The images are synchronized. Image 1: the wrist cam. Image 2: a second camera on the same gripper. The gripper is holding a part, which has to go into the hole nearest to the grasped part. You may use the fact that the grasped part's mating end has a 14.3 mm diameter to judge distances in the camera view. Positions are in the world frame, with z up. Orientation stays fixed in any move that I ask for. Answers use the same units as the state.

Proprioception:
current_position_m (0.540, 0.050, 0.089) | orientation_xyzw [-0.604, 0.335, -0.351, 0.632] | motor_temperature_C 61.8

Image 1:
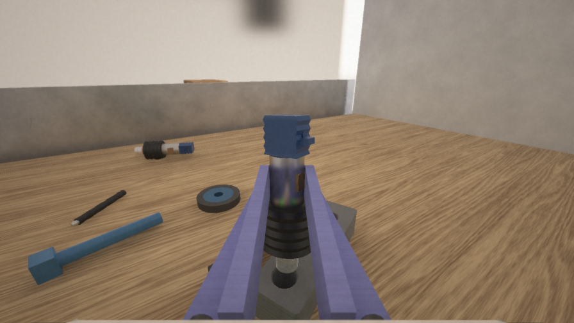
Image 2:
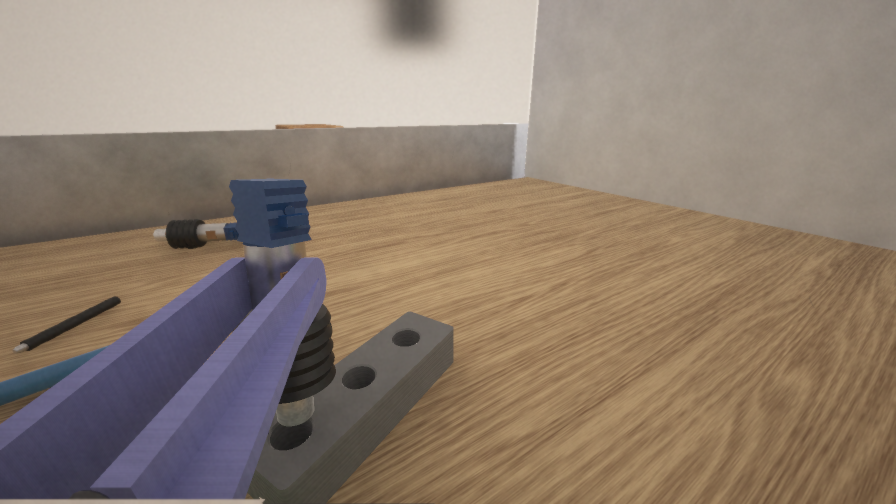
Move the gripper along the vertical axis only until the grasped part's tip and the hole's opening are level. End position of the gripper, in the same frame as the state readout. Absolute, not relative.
(0.540, 0.050, 0.083)

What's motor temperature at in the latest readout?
61.8 C
